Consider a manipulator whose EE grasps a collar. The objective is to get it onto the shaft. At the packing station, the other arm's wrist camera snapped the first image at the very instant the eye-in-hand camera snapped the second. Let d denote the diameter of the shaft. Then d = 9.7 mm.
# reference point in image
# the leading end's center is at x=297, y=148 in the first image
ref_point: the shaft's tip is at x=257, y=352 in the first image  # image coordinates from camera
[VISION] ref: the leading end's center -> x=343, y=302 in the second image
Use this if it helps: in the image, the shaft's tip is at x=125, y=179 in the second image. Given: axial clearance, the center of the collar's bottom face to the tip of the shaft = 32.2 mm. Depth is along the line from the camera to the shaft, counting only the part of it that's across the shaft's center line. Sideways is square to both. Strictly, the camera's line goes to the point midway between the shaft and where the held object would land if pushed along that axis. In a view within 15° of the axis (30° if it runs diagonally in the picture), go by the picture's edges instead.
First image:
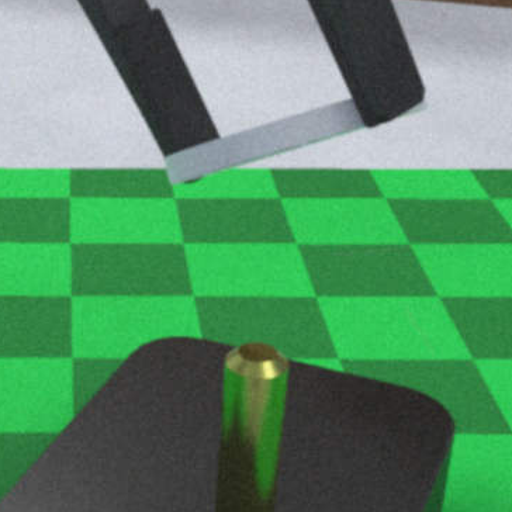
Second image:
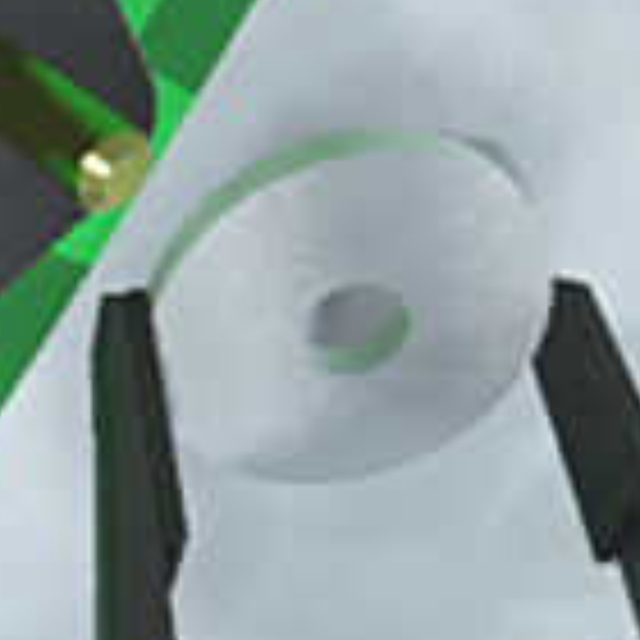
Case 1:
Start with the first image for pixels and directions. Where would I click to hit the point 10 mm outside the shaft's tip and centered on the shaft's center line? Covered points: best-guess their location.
x=262, y=294
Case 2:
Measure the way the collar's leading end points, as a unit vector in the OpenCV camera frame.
[0.29, 0.96, 0.03]
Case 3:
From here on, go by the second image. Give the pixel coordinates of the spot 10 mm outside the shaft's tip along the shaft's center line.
x=186, y=226
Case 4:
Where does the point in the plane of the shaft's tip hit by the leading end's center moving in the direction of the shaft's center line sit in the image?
x=127, y=141
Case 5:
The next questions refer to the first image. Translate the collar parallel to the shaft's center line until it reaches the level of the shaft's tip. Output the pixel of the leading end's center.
x=279, y=342
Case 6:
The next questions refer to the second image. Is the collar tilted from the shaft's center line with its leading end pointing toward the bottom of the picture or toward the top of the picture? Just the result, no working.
up
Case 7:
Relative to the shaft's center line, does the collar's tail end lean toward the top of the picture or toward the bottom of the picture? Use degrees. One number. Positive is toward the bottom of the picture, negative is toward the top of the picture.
+20
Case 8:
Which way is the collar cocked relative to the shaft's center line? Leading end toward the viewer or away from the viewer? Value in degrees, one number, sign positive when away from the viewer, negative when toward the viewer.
+22
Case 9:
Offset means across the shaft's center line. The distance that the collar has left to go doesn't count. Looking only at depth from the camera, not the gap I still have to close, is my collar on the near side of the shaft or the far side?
It's on the near side.
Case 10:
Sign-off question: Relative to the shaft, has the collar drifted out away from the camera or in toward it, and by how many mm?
In toward the camera, 3.5 mm
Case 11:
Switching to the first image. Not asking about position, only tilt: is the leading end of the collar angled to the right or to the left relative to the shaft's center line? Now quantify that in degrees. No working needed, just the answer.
right, 21°
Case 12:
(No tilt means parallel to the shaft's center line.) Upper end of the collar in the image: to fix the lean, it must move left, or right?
right
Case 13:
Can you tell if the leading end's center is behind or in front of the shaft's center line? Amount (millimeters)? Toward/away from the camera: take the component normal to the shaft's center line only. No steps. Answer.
behind, 3.6 mm
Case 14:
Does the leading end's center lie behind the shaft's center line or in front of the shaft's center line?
behind
